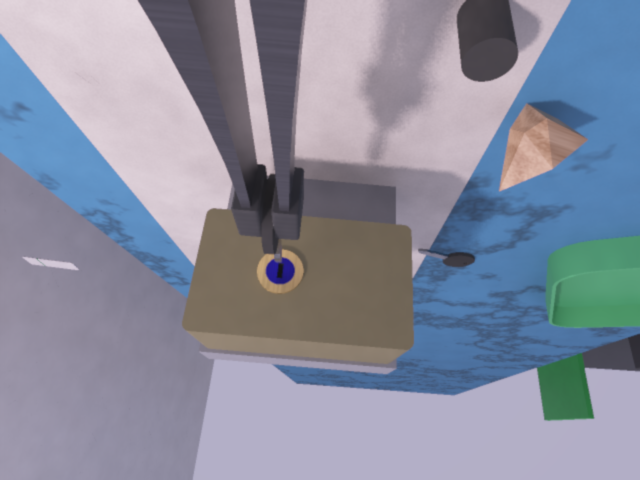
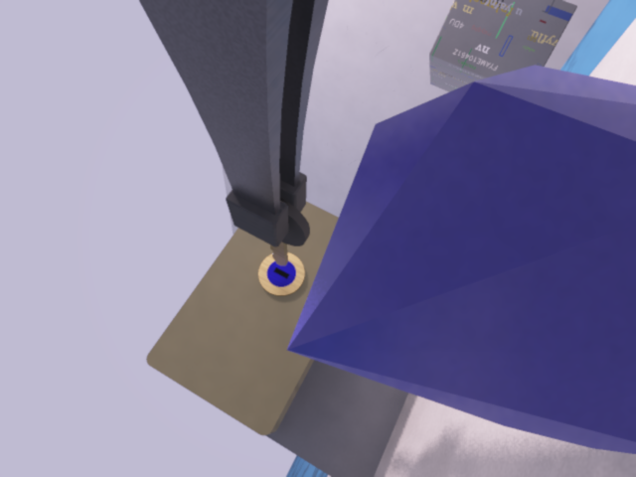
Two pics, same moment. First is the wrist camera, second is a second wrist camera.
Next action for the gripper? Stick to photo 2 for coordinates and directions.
It's lined up and straight, so slide it straight in.
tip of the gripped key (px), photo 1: [278, 260]
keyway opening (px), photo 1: [280, 270]
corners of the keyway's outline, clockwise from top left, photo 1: [278, 262], [284, 263], [282, 278], [276, 277]
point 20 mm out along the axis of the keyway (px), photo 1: [277, 252]
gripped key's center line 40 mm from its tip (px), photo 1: [272, 211]
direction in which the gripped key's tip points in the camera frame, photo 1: [-0.05, 0.42, 0.91]
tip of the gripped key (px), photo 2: [280, 262]
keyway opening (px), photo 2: [281, 273]
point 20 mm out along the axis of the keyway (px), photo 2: [279, 255]
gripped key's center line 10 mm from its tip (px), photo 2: [278, 252]
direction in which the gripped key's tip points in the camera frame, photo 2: [-0.04, 0.42, 0.91]
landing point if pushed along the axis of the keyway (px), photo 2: [281, 273]
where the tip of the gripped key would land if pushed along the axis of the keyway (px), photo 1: [280, 270]
